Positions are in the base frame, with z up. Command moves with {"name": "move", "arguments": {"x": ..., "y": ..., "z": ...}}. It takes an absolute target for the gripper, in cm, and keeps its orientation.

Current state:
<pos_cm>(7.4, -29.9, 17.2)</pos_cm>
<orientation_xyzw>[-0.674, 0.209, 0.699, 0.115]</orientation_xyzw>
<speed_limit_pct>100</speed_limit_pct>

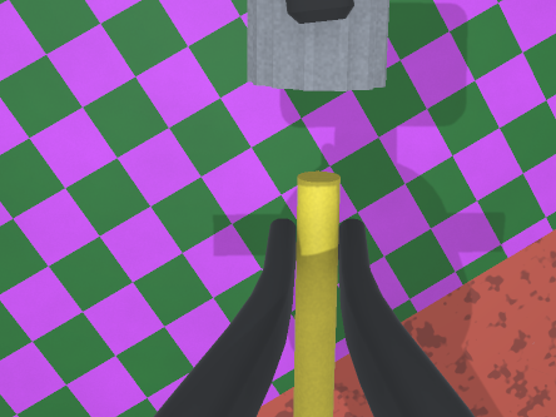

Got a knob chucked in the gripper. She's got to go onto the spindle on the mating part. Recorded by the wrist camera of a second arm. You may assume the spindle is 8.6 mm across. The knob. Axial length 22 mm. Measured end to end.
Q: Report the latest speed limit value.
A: 100%
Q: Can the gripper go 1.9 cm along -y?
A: {"name": "move", "arguments": {"x": 7.4, "y": -31.8, "z": 17.2}}
